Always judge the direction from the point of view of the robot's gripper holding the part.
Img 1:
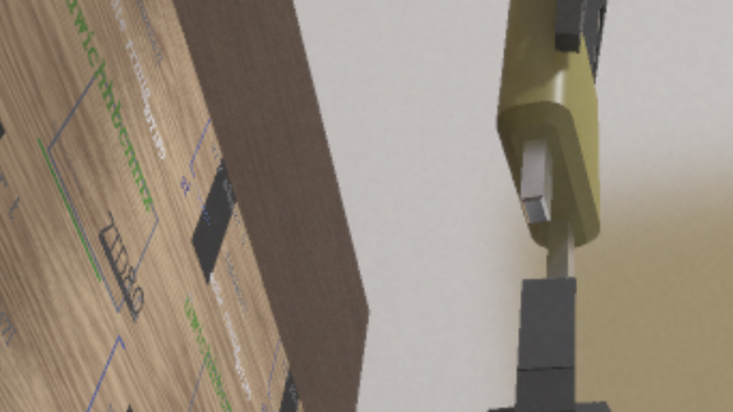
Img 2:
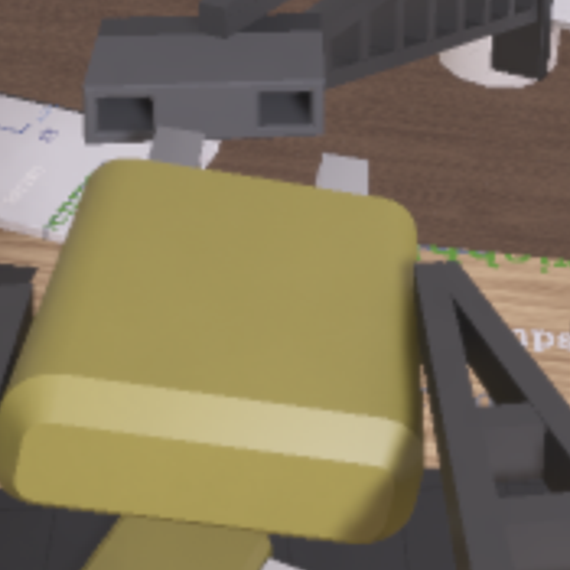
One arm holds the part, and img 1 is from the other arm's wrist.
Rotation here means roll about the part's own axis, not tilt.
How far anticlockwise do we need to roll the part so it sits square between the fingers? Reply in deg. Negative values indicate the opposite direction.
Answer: 10.8
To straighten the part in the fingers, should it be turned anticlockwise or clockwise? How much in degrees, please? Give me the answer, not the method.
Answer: Anticlockwise, 10.8 deg
